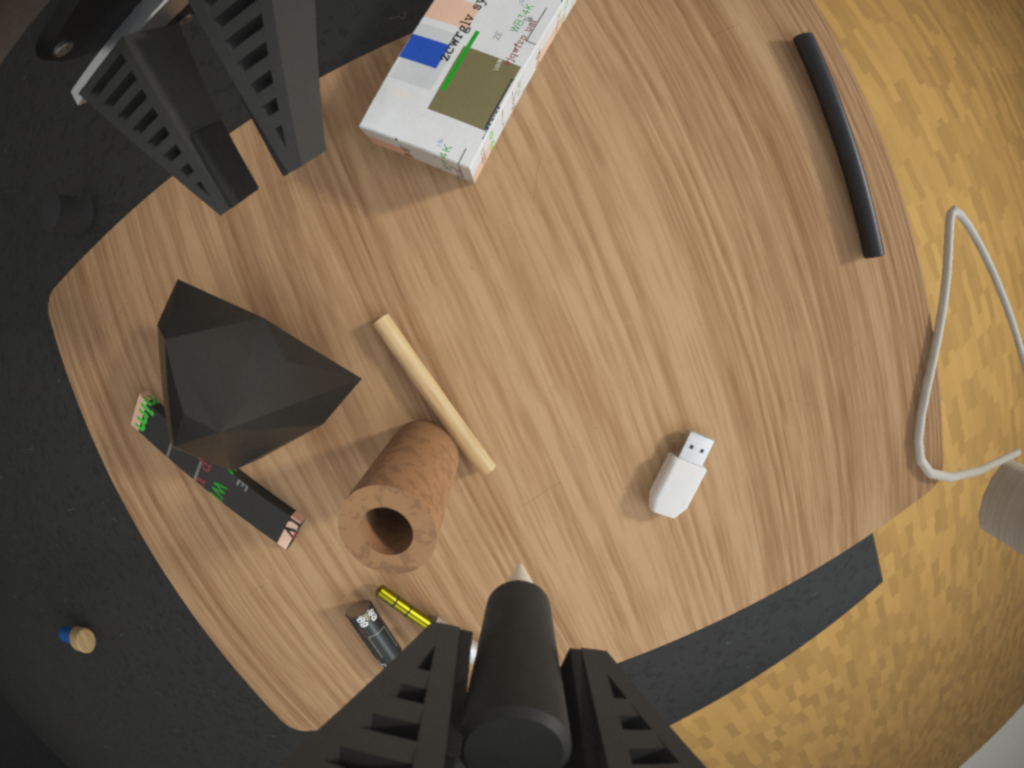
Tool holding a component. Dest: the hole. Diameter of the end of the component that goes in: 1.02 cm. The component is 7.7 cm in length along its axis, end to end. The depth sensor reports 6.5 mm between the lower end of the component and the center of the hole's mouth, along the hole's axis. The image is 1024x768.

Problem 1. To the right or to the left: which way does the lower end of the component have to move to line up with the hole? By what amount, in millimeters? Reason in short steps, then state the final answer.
Leading end at [519, 567], hole at [386, 531]
Gap along the axis ≈ 6.5 mm
Pushed straight in, it lands at [519, 554]
Its miss has a component of 135.8 px to the right
Scale that way ≈ 3.66 px/mm
Offset = 135.8 / 3.66 = 37.1 mm
Answer: 37.1 mm left

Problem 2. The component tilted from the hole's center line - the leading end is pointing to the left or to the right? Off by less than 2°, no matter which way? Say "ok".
Right

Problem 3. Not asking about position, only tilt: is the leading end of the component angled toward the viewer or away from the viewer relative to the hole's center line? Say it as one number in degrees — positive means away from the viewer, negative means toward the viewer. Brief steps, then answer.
Leading end at [519, 567]
50 mm back along its center line: [517, 653]
If it were straight, that would be at [525, 716]
The difference has a component of 53.7 px toward the viewer
At about 3.89 px/mm, that's 53.7 / 3.89 = 13.8 mm
Its back end leans asin(13.8 / 50) = 16° that way, so its leading end points away from the viewer
Answer: 16

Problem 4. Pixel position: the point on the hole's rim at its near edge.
[389, 508]

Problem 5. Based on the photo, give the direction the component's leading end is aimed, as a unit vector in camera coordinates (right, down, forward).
[0.02, 0.10, 1.00]

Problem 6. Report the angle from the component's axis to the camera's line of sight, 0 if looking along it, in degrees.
17

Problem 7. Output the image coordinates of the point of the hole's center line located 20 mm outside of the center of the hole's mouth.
[367, 571]

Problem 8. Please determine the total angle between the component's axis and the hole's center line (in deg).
17
